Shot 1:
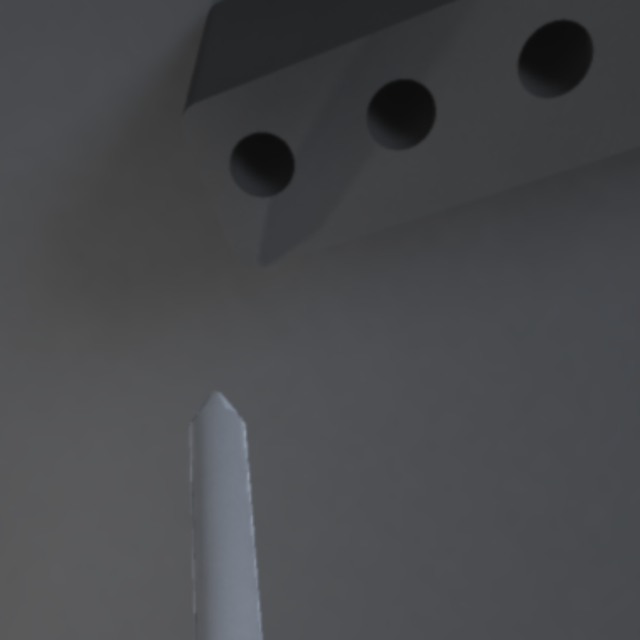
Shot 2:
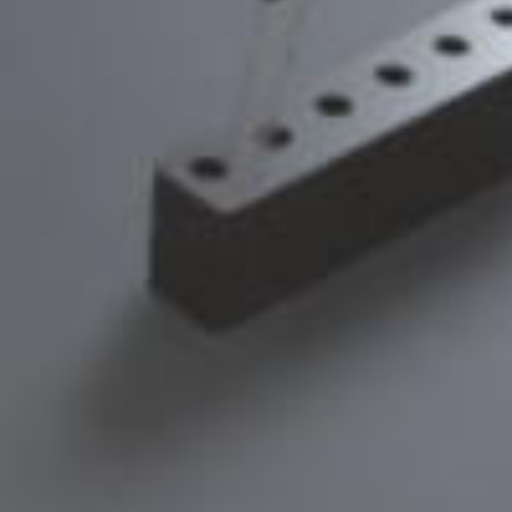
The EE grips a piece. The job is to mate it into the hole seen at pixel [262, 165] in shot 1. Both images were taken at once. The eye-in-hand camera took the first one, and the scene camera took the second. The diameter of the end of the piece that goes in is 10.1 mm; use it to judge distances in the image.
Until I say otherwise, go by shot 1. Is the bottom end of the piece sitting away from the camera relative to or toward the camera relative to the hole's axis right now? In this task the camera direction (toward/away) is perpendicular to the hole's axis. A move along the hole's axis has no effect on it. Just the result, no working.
Away
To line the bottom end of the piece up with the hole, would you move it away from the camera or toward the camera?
Toward
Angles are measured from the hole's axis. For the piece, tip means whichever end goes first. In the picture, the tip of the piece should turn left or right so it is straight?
right
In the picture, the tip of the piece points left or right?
left
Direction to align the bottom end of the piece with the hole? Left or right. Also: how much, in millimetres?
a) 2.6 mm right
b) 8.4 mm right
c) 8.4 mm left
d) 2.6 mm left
a
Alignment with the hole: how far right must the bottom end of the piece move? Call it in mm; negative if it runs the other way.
+2.6
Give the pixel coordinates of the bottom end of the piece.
x=215, y=397
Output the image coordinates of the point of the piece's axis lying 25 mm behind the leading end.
x=220, y=491
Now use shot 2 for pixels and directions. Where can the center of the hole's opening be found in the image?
x=209, y=168
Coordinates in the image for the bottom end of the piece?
x=237, y=196
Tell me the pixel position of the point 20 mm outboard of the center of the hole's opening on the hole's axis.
x=213, y=109
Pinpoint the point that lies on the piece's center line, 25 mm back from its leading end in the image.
x=255, y=117
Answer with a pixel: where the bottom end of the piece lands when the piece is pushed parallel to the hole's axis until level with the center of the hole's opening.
x=233, y=249
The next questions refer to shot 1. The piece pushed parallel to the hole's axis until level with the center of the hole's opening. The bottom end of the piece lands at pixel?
x=223, y=341
